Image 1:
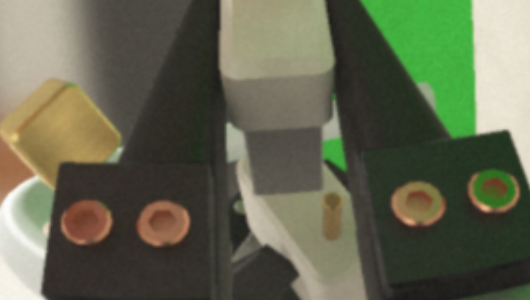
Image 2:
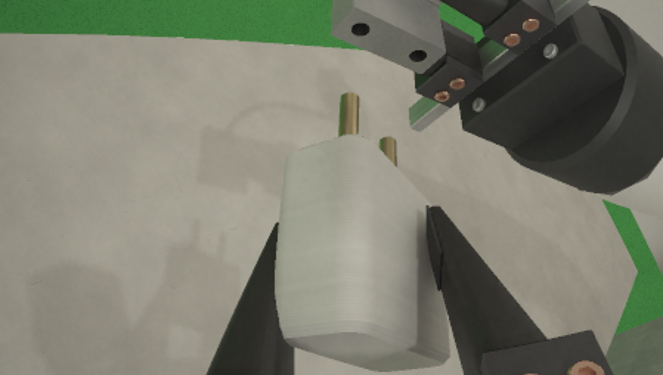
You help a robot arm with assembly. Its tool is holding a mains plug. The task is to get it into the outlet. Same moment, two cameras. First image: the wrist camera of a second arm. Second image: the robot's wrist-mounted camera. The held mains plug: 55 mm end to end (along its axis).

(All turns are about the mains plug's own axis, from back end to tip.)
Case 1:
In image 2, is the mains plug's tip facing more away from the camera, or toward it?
away
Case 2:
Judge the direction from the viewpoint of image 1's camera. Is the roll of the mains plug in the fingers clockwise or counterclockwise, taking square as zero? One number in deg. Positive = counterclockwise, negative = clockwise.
-27.1
